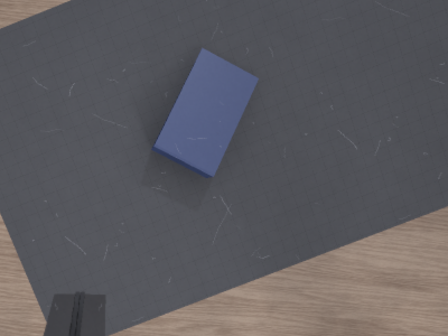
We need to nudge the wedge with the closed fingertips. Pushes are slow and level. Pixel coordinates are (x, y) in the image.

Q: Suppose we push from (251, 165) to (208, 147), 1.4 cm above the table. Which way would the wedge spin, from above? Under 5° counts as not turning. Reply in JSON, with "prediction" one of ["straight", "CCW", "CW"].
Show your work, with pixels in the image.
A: In the image, it goes mostly left.
The center of mass is at (199, 125).
The push's line passes below the center of mass.
Pushing left, below the center of mass, turns it clockwise.
Answer: {"prediction": "CW"}
